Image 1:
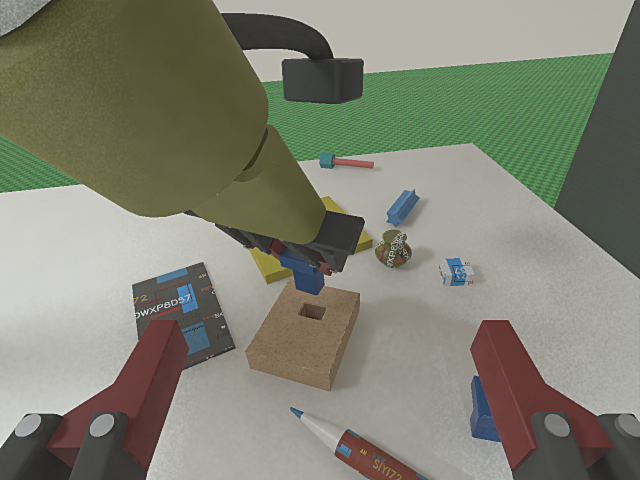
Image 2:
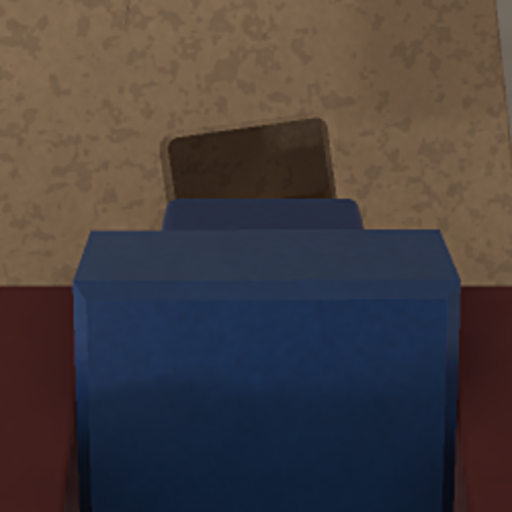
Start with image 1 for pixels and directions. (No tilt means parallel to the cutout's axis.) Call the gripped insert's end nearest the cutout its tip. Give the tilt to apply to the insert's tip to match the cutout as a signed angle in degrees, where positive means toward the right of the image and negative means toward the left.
-2°

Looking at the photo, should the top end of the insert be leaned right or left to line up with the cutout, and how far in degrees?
Right, 2°

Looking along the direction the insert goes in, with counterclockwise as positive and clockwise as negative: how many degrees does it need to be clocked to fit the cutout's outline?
8°

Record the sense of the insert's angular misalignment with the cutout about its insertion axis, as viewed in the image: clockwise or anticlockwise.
clockwise

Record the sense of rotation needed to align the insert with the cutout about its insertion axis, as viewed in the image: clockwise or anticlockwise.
anticlockwise
